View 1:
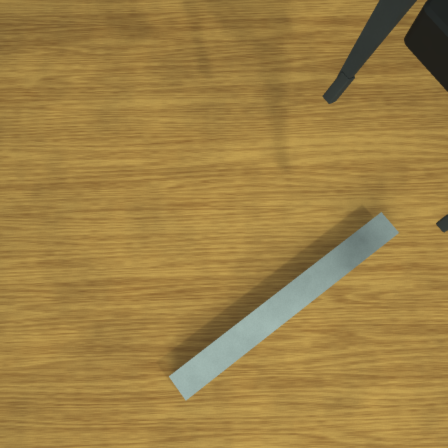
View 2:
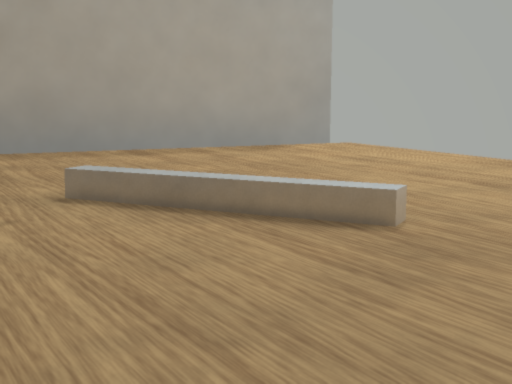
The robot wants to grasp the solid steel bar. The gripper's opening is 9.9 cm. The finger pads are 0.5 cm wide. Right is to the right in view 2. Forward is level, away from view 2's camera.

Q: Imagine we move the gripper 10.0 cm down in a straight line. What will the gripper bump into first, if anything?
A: Nothing
